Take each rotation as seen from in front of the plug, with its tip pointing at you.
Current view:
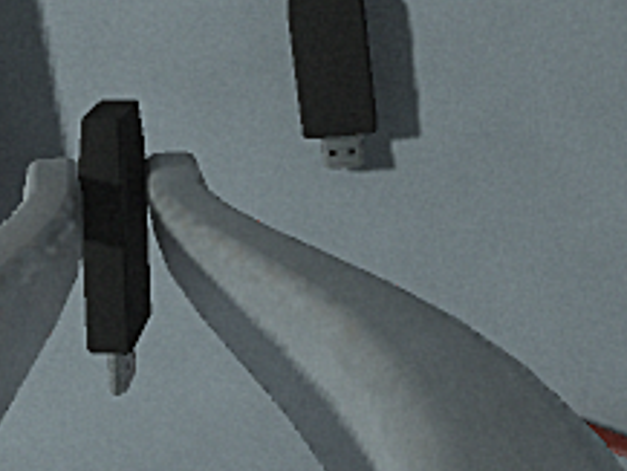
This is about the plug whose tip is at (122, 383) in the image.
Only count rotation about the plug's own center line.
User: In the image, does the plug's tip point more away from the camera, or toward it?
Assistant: Away
